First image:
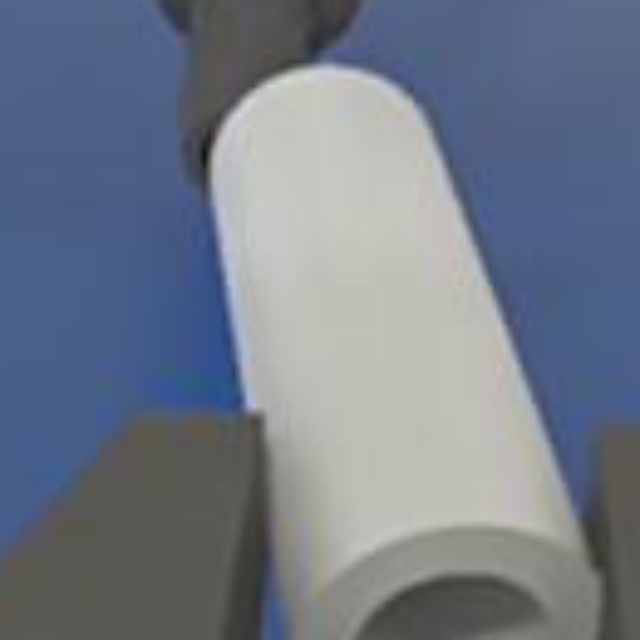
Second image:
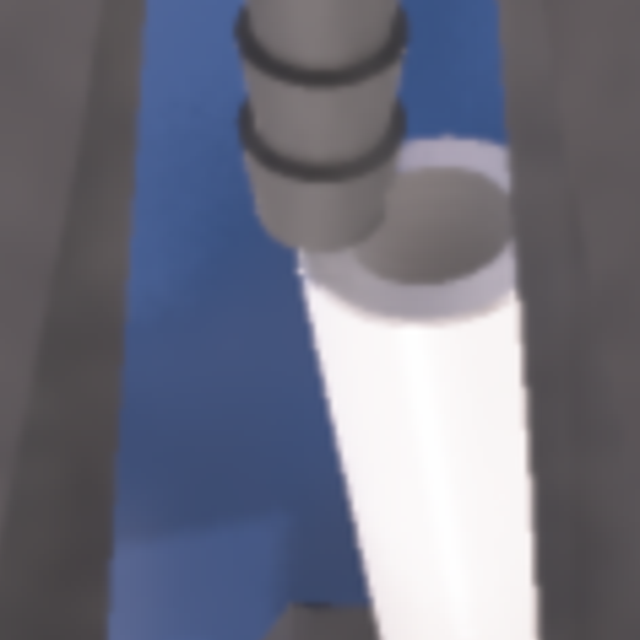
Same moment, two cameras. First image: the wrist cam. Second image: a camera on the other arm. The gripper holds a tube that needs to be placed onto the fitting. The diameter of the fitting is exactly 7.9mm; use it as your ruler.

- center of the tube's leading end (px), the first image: (323, 169)
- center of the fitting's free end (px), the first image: (234, 157)
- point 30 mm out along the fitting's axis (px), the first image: (190, 508)
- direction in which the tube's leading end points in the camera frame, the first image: [-0.19, -0.58, 0.79]
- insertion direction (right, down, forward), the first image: [-0.03, -0.65, 0.76]
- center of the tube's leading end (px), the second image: (431, 223)
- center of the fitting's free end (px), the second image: (322, 204)
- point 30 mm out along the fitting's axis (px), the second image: (322, 581)
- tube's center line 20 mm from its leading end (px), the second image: (479, 505)
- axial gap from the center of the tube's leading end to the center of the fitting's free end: 1.2 mm
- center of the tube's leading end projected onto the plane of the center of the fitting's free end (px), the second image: (431, 205)
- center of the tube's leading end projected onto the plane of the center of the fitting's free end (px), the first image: (324, 157)
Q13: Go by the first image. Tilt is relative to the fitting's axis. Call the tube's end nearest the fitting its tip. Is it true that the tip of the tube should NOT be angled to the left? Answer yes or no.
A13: yes
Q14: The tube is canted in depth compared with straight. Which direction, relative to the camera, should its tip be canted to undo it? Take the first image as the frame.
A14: Toward the camera
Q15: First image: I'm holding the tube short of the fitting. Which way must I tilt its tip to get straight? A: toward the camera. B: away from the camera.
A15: A
